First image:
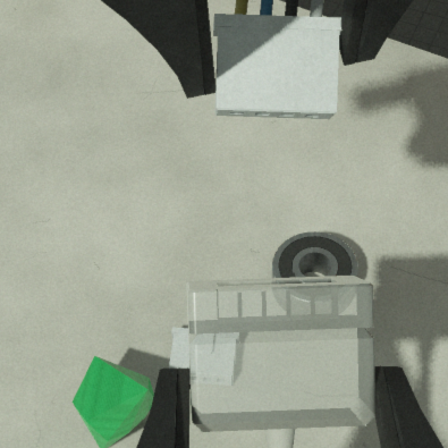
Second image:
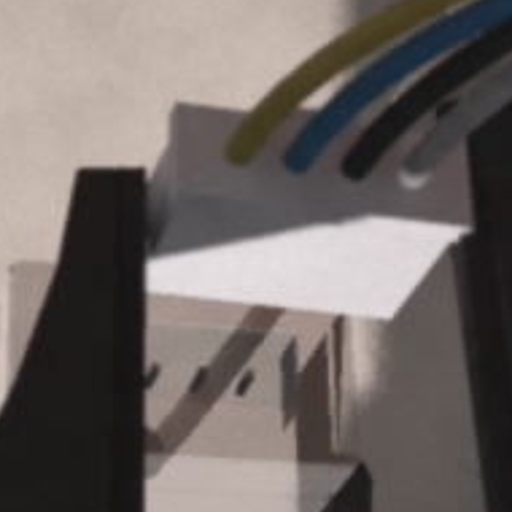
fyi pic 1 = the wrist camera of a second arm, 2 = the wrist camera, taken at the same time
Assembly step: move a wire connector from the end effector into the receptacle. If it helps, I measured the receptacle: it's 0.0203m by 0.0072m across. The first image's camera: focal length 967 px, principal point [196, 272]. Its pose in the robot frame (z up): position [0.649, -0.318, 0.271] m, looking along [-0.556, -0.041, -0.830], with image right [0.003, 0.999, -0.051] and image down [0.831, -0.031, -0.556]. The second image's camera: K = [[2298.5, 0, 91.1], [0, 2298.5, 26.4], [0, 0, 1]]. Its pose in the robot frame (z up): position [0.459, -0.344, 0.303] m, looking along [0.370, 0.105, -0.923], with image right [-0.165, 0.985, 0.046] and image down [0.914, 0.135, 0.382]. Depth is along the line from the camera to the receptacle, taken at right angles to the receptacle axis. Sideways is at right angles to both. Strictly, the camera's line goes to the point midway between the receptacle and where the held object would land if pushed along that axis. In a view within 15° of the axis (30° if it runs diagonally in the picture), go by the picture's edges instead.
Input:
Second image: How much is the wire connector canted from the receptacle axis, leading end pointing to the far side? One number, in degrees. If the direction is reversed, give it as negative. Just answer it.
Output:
-5.4
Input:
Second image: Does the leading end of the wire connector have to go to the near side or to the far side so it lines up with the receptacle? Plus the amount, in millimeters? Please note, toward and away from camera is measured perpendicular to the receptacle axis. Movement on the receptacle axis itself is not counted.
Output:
far side, 3 mm
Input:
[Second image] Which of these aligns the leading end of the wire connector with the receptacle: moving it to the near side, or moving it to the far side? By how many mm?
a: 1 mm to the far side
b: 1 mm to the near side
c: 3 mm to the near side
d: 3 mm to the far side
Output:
d
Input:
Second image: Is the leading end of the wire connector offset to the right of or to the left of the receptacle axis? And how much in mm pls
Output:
right, 2 mm
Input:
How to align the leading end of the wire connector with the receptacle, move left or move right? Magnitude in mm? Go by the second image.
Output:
left, 2 mm
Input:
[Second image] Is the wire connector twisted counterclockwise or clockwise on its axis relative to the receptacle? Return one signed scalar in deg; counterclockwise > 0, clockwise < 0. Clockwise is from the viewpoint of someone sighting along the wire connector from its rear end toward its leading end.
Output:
-1.0
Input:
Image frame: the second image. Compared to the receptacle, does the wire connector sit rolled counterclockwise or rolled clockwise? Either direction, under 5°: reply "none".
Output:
none
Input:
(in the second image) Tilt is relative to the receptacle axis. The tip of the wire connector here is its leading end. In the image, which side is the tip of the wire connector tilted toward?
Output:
Left
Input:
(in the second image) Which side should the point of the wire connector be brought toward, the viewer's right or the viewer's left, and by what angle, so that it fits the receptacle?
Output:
The viewer's right, 1.6°
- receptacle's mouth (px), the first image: [275, 282]
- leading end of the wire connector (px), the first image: [274, 114]
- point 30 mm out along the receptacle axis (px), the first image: [270, 106]
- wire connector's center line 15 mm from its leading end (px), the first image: [277, 24]
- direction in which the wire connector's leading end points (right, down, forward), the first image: [-0.03, 1.00, 0.00]
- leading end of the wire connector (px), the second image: [260, 266]
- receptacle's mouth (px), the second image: [183, 362]
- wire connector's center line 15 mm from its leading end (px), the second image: [322, 169]
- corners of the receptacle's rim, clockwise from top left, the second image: [68, 315], [296, 331], [299, 409], [66, 394]
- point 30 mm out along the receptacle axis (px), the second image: [260, 219]
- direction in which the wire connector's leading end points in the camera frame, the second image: [-0.23, 0.54, 0.81]
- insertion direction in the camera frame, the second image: [-0.16, 0.48, 0.86]
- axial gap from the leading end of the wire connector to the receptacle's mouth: 28 mm
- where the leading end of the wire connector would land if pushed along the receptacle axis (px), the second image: [187, 396]
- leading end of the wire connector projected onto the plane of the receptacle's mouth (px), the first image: [279, 283]
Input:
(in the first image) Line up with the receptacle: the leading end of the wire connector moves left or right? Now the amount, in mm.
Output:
left, 1 mm
